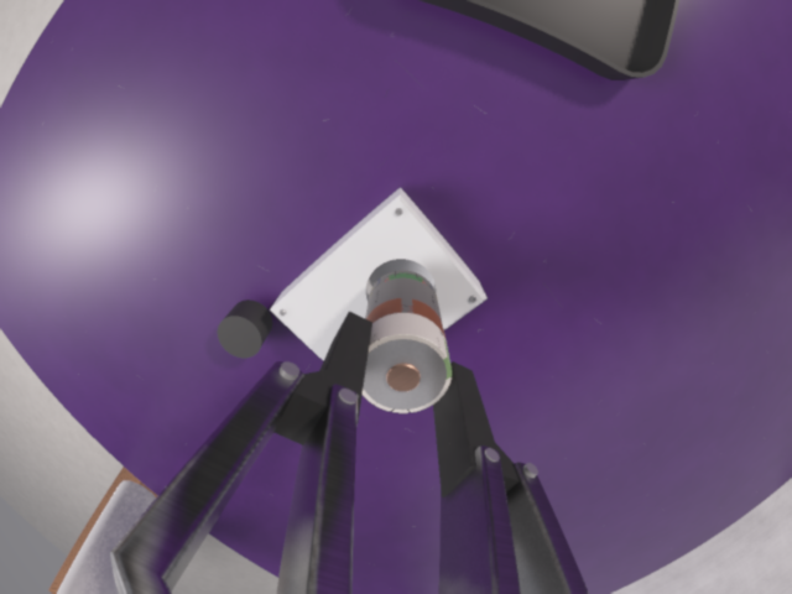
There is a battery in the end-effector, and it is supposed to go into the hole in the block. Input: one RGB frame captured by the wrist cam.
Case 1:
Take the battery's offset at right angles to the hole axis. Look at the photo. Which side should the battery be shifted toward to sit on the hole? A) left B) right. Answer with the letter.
A
